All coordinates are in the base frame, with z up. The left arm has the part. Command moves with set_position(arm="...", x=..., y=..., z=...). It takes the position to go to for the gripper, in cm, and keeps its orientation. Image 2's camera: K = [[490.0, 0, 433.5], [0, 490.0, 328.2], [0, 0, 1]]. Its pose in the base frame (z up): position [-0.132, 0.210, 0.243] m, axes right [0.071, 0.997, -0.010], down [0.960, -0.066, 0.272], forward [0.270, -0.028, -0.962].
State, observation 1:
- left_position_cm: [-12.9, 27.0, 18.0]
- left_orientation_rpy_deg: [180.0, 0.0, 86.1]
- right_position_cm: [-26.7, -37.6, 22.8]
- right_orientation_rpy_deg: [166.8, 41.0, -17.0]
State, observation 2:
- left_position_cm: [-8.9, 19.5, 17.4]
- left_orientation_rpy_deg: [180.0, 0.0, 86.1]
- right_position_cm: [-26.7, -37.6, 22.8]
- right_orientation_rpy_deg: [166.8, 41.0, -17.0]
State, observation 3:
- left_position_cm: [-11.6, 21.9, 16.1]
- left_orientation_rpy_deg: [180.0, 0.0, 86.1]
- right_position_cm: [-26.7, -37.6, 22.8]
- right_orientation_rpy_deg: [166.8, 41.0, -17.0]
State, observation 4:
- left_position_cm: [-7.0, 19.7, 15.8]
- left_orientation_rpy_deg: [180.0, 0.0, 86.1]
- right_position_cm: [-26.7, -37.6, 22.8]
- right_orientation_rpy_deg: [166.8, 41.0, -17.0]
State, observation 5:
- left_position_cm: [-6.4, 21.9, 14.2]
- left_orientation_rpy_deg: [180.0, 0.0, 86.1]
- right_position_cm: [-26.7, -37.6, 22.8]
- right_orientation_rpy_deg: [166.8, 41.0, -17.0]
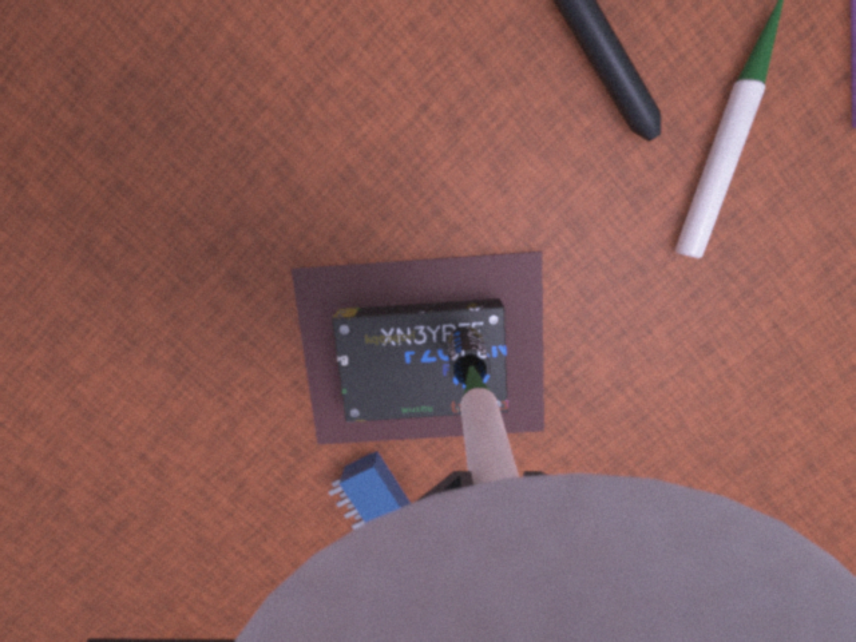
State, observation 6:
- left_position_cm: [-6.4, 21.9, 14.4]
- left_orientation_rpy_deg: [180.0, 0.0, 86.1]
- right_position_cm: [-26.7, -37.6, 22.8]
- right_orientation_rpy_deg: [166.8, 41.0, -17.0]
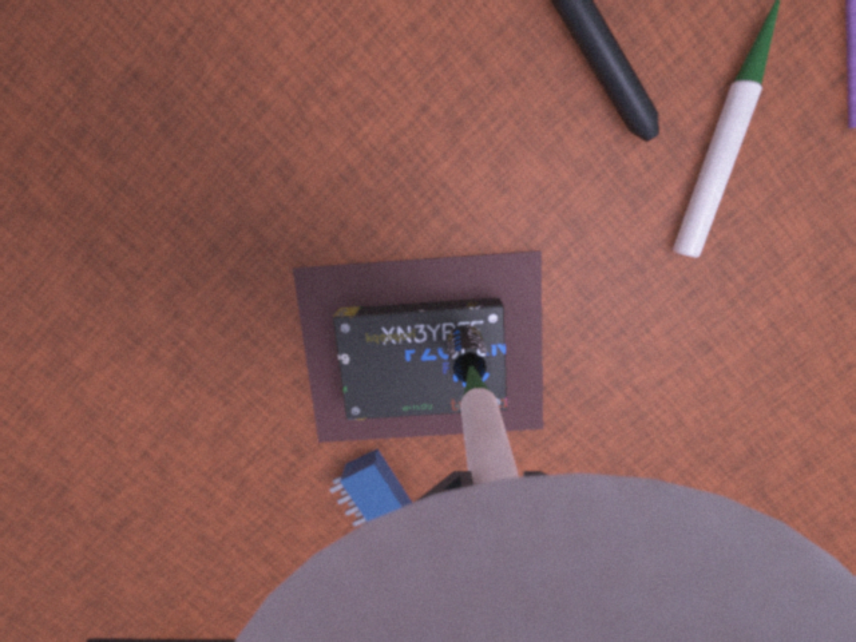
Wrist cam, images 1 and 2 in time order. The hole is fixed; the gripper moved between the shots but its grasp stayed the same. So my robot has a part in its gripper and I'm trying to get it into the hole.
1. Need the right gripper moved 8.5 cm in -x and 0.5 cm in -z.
set_position(arm="right", x=-35.2, y=-37.6, z=22.3)
